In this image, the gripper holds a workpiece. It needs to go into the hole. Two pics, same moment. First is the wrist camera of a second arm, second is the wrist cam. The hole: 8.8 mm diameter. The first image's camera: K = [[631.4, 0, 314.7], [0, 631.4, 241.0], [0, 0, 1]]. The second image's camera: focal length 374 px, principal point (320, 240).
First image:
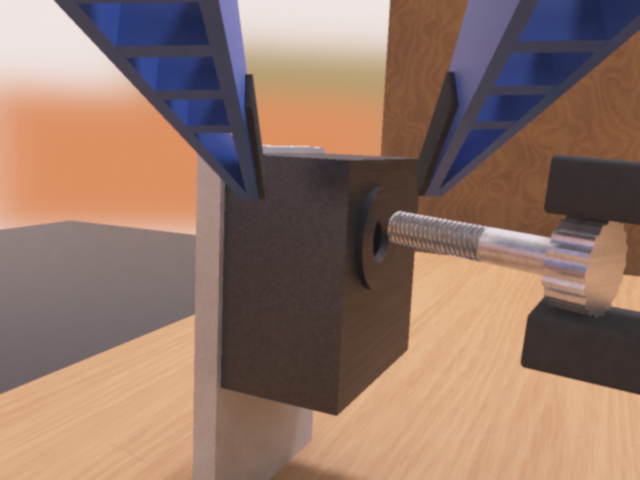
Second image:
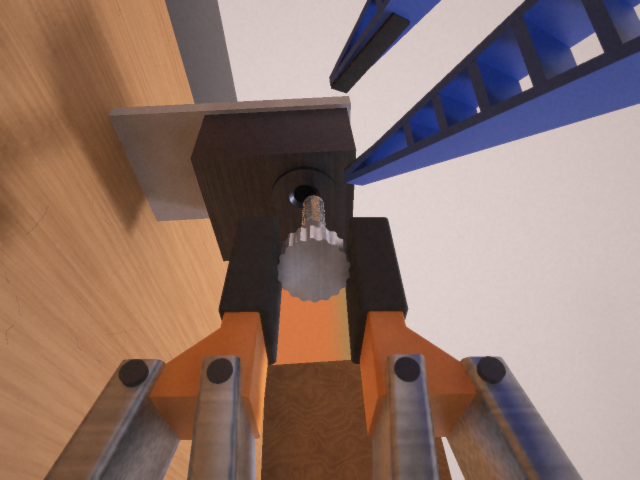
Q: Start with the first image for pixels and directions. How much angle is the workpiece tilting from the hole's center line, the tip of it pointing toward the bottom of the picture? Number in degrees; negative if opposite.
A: -5
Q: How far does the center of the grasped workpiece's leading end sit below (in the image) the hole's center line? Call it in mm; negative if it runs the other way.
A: -3.3
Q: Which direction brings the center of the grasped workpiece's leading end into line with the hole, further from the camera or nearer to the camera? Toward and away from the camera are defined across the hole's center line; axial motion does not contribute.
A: Nearer
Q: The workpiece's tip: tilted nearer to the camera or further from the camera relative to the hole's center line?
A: Further
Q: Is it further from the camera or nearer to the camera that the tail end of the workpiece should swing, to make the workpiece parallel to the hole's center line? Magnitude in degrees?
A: Further, 20 deg
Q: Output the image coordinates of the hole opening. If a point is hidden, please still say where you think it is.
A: (381, 239)
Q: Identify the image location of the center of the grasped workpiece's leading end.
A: (396, 227)
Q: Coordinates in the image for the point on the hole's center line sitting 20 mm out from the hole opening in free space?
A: (464, 248)
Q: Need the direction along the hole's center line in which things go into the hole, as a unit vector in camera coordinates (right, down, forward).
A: [-0.90, -0.11, 0.42]
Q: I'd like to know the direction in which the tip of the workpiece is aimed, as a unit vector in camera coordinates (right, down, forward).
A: [-0.69, -0.17, 0.70]
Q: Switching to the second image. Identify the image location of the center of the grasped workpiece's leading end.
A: (313, 204)
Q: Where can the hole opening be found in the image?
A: (304, 196)
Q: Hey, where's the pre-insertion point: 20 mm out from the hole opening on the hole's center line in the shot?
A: (306, 233)
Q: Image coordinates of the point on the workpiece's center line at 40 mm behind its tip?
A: (313, 253)
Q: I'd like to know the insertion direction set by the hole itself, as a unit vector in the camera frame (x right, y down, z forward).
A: [-0.06, -0.72, 0.70]
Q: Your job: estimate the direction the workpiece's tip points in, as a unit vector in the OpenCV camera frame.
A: [-0.02, -0.43, 0.90]
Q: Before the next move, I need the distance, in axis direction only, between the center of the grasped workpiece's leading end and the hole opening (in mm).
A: 3.2 mm
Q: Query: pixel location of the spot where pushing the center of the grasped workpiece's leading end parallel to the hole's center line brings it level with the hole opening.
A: (313, 199)
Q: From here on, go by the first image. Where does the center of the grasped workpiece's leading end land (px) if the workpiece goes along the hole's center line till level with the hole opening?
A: (384, 225)
